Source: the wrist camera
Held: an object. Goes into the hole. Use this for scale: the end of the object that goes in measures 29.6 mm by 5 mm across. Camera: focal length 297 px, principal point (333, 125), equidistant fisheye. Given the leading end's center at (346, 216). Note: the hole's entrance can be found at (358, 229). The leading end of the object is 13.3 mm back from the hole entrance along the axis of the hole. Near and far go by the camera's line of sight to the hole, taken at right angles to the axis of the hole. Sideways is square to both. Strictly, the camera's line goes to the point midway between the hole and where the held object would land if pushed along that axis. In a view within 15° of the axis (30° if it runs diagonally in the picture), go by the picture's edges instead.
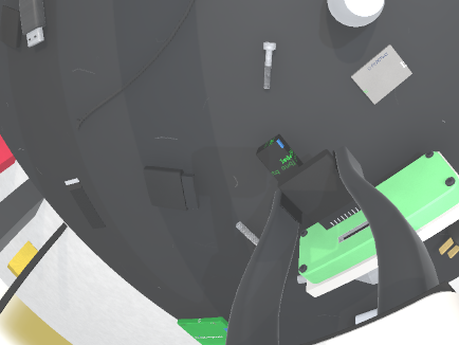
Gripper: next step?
It's lined up and straight, so push it straight in.
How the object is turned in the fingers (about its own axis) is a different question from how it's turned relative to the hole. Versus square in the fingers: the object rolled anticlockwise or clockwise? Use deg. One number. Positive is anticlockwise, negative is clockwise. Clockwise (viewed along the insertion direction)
0
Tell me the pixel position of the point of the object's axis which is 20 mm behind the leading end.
(326, 195)
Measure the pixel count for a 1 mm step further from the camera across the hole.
1.0
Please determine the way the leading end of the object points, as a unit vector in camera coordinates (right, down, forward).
[0.59, 0.74, 0.32]
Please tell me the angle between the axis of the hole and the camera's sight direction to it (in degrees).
53
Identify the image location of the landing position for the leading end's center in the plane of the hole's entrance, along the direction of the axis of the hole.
(358, 229)
